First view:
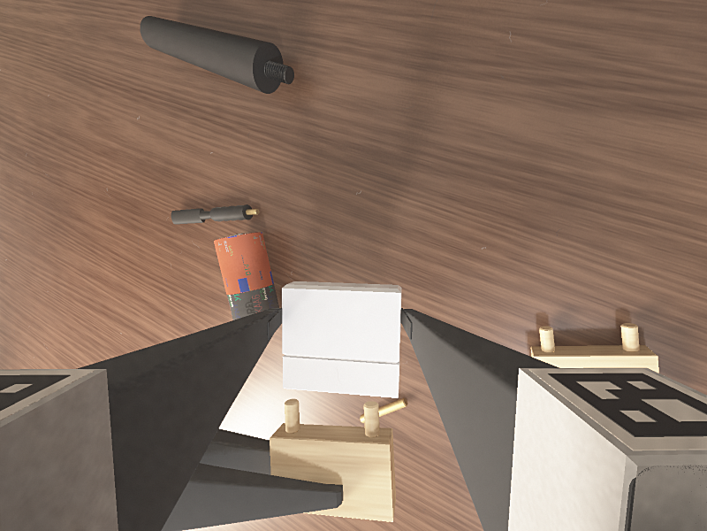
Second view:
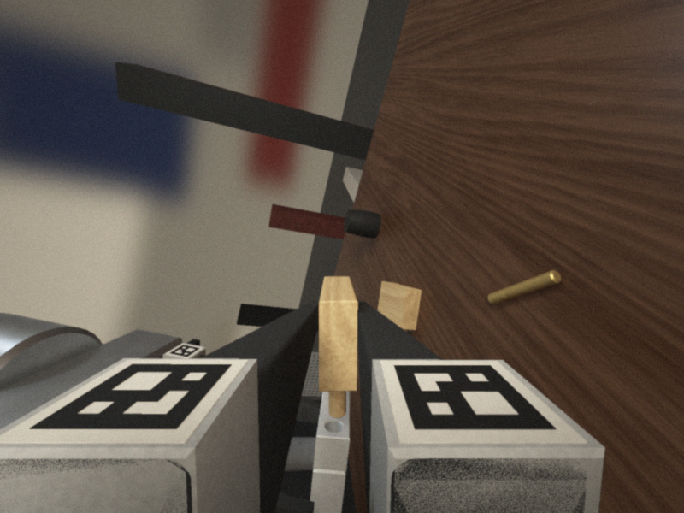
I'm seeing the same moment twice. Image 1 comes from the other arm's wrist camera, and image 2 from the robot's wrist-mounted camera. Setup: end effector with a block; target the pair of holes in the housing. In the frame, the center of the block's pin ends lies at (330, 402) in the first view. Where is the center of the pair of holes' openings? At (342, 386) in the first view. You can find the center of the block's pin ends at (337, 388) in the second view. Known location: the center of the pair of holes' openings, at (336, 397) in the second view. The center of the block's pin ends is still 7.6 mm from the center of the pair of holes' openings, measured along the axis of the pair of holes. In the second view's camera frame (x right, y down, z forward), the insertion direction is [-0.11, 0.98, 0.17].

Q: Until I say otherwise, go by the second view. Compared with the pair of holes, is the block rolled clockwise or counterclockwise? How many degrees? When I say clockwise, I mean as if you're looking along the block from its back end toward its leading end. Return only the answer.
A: 3° counterclockwise
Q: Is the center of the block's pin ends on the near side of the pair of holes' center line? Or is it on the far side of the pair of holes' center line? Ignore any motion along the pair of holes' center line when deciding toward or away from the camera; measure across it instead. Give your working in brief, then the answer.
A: The second view: leading end at (337, 388), pair of holes at (336, 397)
The first view: leading end at (330, 402), pair of holes at (342, 386)
Let g be the gap along the axis, d the offset away from the second view's camera, and s the offset to the right in the second view
s ≈ 0.0 mm
In the second view it looks 3.3 mm out along the axis: 0.83 g + 0.56 d = 3.3
In the first view it looks -5.2 mm across the axis (right is positive): 0.98 d + 0.18 s = -5.2
Solving: g = 7.6 mm, d = -5.3 mm
Final answer: near side
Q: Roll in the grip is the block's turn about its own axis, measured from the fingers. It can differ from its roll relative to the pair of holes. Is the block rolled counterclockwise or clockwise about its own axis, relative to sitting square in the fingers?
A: counterclockwise
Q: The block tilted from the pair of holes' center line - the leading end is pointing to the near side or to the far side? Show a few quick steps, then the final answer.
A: Leading end at (337, 388)
30 mm back along its center line: (337, 321)
If it were straight, that would be at (344, 323)
The difference has a component of 2.0 px to the far side
At about 0.9 px/mm, that's 2.0 / 0.9 = 2.2 mm
Its back end leans asin(2.2 / 30) = 4° that way, so its leading end points to the near side
Final answer: near side
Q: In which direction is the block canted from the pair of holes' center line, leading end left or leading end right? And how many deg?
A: 5° right
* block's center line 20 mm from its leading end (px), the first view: (332, 447)
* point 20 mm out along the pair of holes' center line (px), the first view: (341, 430)
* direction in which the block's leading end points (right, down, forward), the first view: [-0.05, -1.00, 0.01]
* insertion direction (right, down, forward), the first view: [0.02, -1.00, -0.09]
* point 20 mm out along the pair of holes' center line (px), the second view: (340, 356)
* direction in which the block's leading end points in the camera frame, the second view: [-0.01, 1.00, 0.09]
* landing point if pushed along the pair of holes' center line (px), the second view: (335, 404)
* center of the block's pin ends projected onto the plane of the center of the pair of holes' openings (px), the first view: (330, 385)
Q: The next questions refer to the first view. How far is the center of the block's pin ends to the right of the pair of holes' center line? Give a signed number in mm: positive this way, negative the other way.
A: -5.1
